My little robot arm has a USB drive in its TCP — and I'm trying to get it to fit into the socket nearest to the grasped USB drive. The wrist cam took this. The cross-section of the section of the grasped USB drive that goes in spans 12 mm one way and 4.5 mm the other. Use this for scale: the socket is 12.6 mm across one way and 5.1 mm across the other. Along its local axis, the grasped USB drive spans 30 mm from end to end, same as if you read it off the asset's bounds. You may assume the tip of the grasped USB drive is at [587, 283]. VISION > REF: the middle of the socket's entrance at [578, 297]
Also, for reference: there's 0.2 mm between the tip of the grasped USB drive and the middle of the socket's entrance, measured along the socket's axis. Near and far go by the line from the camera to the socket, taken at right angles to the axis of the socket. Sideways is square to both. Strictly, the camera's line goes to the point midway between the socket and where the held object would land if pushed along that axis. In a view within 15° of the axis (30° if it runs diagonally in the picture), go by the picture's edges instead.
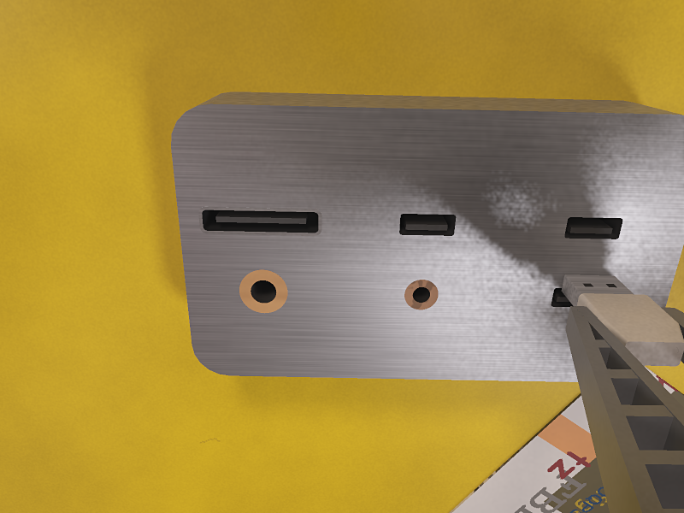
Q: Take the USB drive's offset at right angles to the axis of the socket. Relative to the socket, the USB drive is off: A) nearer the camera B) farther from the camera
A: A
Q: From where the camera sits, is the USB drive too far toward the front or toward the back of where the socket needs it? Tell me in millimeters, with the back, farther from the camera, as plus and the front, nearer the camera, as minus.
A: -1.8 mm
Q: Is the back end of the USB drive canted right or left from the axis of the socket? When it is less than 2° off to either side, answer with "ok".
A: ok
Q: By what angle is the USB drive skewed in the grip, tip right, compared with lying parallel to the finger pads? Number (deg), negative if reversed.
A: 1
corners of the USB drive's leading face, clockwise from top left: [564, 274], [614, 275], [610, 292], [560, 291]
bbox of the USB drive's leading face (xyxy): [560, 274, 614, 292]
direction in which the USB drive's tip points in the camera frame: [0.01, -0.39, 0.92]
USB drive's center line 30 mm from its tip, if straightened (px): [654, 352]
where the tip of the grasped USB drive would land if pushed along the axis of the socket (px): [587, 283]
